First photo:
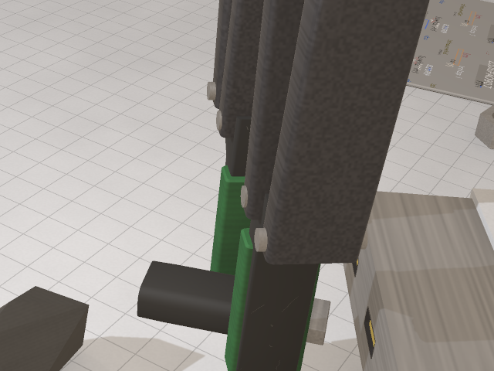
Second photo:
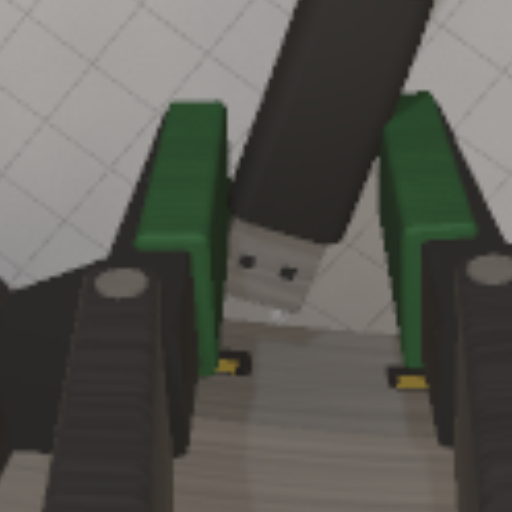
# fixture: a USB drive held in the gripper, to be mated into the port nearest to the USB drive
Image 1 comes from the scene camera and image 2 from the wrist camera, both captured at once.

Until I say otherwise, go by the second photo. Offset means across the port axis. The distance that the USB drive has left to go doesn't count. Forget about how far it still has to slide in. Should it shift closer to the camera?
Yes
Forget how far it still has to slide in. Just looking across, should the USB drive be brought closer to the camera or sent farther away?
closer
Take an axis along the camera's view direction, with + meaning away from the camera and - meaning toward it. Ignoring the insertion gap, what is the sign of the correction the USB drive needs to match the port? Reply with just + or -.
-
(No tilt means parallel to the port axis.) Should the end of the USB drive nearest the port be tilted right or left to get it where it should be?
right
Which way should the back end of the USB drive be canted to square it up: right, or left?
It should be canted left.
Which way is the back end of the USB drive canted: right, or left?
It's canted right.
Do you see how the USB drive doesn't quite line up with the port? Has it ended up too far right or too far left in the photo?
It's ended up too far right.
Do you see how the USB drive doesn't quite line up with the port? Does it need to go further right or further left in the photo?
It needs to go further left.
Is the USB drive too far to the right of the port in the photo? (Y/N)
Y
